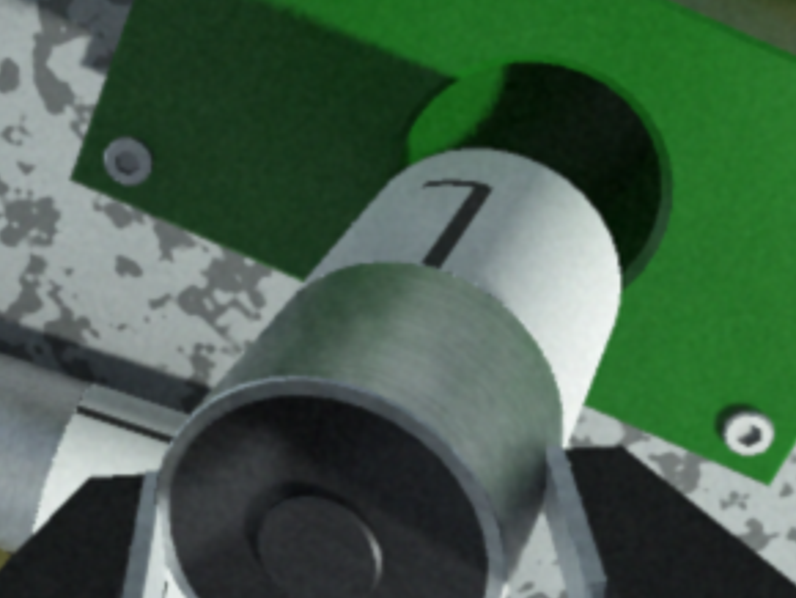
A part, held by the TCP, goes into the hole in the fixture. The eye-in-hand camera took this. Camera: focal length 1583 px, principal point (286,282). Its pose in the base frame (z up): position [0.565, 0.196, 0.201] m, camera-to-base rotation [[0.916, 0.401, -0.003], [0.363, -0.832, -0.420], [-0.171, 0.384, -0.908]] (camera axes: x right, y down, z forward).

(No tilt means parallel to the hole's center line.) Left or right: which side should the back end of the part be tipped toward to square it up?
Right
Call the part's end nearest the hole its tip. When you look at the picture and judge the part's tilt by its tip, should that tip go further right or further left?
The tip should go further left.
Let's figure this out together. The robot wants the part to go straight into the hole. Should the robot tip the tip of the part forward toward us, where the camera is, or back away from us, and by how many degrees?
Back away from us, 2 degrees.
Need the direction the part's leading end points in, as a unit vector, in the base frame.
[0.15, 0.08, -0.99]
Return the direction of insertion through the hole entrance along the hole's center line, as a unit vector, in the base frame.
[0.00, 0.00, -1.00]
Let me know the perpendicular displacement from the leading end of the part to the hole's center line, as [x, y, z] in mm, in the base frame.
[1.3, 5.8, 0.0]
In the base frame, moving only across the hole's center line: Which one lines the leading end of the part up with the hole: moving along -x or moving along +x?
+x
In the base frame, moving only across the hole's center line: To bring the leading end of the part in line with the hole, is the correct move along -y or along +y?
+y
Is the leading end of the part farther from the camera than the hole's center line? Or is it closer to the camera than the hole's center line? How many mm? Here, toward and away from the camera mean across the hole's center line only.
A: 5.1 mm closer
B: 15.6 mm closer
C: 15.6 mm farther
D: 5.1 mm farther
D
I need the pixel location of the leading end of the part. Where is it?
(485,275)
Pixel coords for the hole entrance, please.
(527,192)
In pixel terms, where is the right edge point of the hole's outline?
(660,208)
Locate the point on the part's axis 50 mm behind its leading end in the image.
(323,546)
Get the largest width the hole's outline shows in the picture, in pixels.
266 px
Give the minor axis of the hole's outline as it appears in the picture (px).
247 px
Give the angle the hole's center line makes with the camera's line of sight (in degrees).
19 degrees
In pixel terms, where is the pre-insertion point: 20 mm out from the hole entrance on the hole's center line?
(519,266)
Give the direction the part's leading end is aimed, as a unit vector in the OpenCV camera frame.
[0.33, -0.38, 0.86]
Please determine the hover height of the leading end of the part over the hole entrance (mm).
10.9 mm
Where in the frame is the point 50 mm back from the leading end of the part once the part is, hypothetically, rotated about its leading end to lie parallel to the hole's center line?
(444,553)
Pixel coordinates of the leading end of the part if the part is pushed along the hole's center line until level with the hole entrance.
(491,235)
